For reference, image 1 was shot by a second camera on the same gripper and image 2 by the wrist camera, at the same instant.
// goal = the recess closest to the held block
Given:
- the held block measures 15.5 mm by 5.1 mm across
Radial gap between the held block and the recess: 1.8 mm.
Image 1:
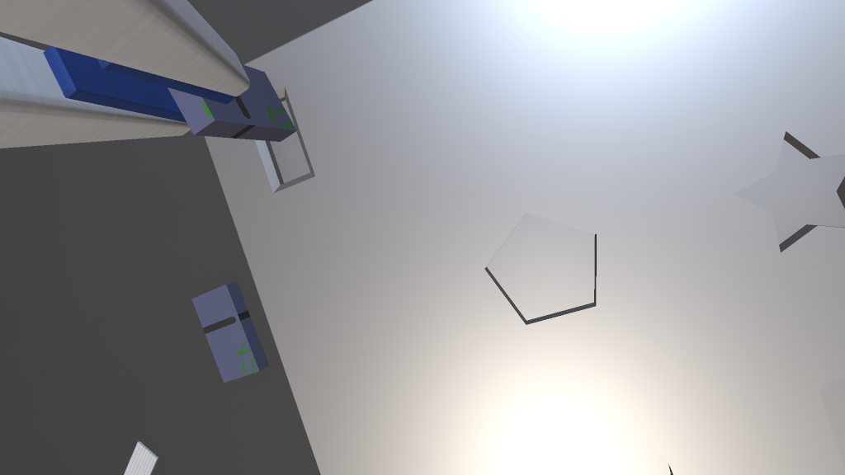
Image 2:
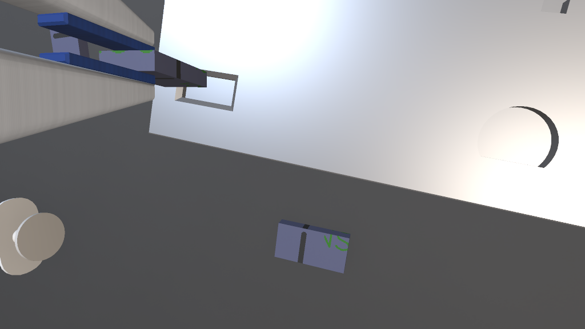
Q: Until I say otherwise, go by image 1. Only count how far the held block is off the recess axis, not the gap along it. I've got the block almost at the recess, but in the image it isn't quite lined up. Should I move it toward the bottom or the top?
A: bottom
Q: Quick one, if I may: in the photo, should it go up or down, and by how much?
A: Down, 7.1 mm
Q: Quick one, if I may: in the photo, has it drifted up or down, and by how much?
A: Up, 7.1 mm
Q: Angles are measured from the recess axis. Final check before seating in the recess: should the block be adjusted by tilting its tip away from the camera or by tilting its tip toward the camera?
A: It should be adjusted by tilting its tip 2.7° toward the camera.
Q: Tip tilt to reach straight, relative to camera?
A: 2.7° toward the camera.
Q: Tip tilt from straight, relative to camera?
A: 2.7° away from the camera.
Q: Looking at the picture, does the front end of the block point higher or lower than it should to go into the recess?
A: higher
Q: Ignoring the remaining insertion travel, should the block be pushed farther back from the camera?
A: No.
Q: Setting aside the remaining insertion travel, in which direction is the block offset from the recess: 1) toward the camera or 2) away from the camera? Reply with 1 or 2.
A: 2
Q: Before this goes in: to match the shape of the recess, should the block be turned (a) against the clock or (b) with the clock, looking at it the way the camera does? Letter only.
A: b
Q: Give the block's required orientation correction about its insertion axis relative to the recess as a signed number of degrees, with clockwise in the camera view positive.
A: 8.8°
